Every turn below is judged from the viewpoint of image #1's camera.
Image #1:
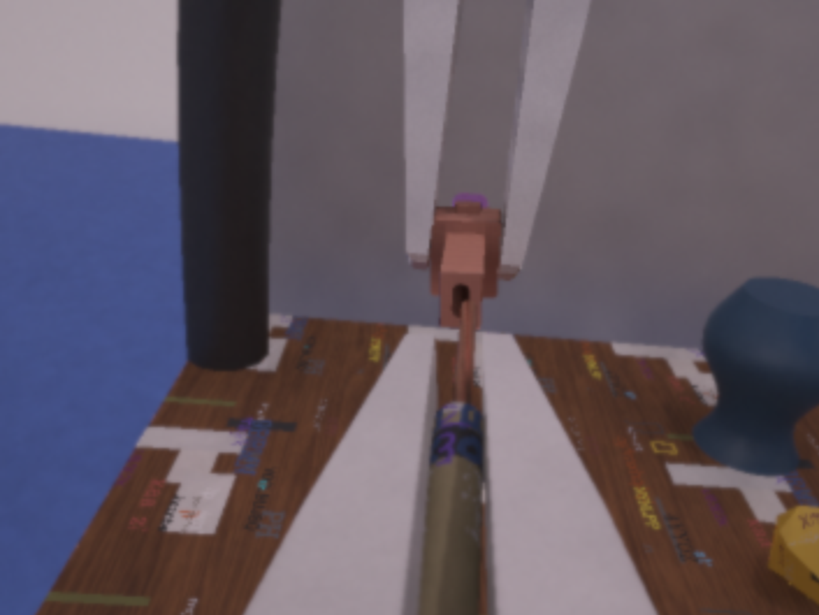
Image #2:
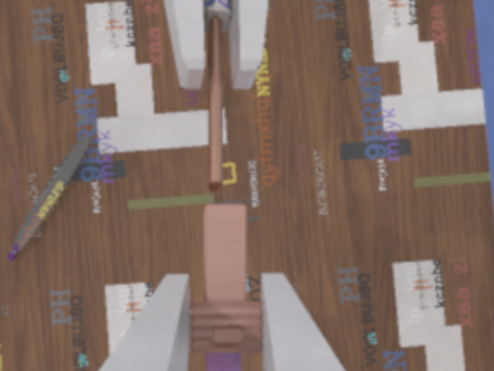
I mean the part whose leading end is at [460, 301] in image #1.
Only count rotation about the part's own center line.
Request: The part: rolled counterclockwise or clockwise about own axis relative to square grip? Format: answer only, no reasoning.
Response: Counterclockwise
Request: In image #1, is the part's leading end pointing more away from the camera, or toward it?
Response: Toward
